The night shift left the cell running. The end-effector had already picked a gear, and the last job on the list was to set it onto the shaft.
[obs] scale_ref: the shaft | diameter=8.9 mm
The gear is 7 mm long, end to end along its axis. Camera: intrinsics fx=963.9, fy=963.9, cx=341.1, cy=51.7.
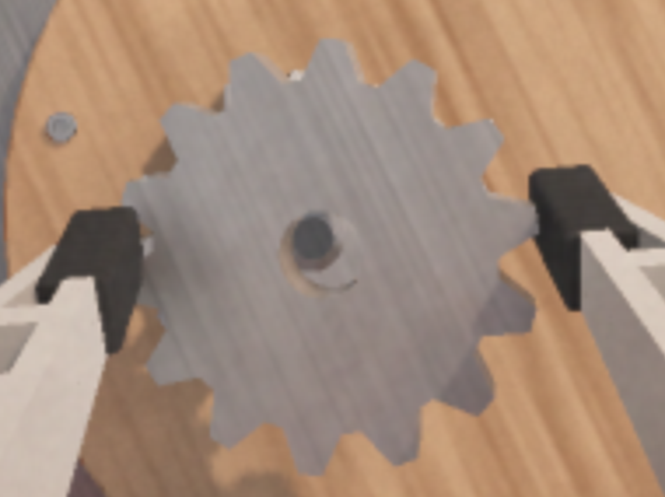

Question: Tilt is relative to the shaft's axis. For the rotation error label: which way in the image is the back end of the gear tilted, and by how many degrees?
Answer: Left, 18°
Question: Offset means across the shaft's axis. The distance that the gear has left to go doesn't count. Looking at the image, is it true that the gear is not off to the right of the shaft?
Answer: No
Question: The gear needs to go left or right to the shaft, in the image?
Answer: Left
